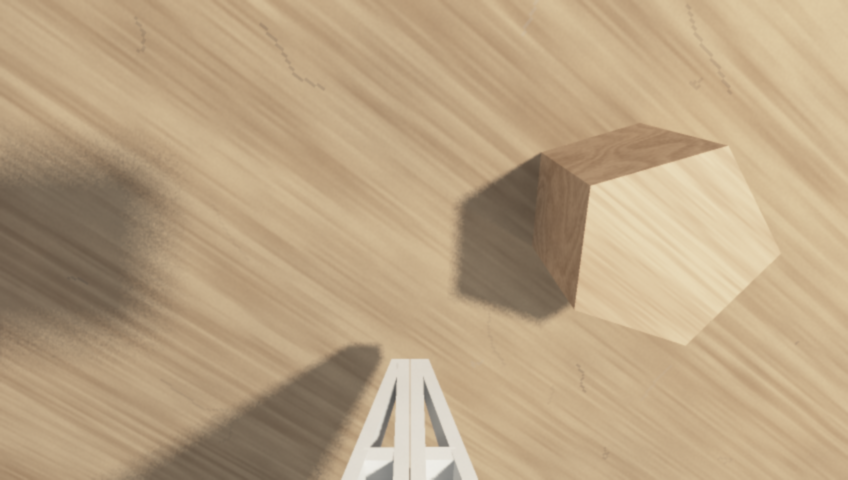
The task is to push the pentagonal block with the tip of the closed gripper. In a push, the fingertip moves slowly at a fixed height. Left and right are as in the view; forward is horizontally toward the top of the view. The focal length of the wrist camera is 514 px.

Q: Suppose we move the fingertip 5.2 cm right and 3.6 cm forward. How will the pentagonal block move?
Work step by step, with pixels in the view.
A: The push goes from (410, 366) to (637, 227).
In the view, it goes mostly right.
The center of mass is at (631, 222). Projected to the push's height, it's at (637, 226).
The push's line passes through the center of mass.
Pushing right, through the center of mass, slides it with almost no turn.
Answer: It slides along with almost no turn.

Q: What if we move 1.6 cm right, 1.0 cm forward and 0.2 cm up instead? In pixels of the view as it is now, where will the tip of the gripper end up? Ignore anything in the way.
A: (478, 332)

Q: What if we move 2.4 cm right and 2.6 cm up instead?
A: (528, 435)
